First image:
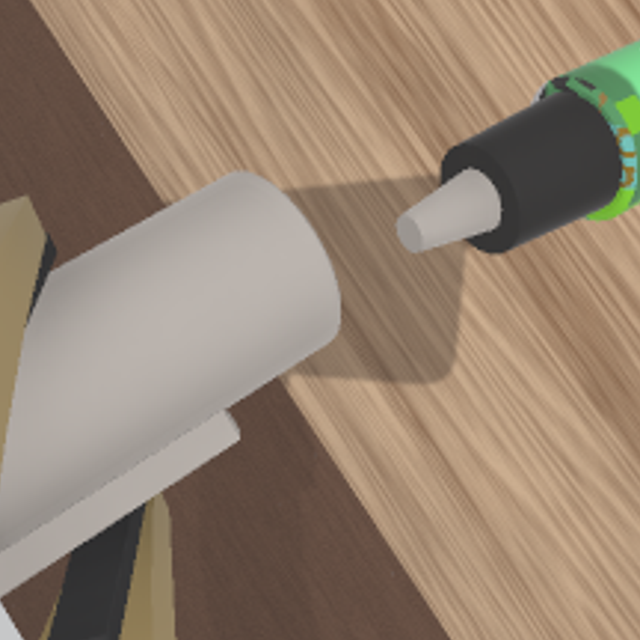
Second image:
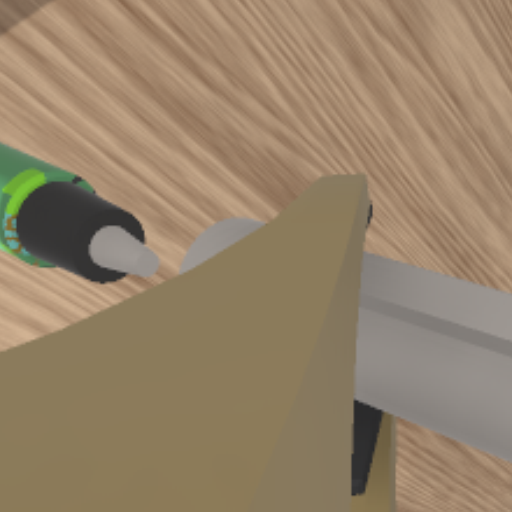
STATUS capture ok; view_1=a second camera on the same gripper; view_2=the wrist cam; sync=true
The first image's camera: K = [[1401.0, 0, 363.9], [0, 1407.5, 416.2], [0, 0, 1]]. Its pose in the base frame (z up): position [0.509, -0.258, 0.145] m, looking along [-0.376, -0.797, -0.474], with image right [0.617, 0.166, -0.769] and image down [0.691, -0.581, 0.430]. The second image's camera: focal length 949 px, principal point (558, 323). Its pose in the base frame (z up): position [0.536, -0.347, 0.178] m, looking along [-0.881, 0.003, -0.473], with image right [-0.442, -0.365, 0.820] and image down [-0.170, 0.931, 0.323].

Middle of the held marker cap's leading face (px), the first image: (280, 258)
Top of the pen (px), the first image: (409, 233)
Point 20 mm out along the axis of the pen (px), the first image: (195, 338)
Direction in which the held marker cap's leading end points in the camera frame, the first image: [0.75, -0.51, 0.43]
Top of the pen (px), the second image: (147, 264)
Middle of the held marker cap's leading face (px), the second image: (232, 279)
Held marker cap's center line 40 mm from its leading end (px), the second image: (505, 373)
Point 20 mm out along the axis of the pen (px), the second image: (263, 319)
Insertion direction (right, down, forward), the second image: [-0.82, -0.32, 0.47]
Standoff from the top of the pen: 9.0 mm
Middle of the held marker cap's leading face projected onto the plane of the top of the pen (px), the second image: (183, 257)
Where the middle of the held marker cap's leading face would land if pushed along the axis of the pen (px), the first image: (370, 215)
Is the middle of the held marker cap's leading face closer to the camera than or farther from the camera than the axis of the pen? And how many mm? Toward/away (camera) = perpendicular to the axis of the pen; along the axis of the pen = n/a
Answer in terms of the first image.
Farther, 4.0 mm
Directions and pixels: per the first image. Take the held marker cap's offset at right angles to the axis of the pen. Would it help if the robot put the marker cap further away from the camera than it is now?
No
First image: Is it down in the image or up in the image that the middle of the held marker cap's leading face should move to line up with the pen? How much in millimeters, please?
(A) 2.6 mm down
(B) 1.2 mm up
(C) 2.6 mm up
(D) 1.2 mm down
A
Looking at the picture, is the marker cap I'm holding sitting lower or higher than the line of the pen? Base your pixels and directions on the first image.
higher
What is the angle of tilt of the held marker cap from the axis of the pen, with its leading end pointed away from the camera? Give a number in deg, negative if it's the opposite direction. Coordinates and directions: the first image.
-2
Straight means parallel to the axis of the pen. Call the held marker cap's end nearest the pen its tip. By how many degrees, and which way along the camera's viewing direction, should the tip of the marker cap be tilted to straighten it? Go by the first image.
2° away from the camera
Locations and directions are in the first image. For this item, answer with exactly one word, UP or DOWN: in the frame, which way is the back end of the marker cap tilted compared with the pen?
DOWN
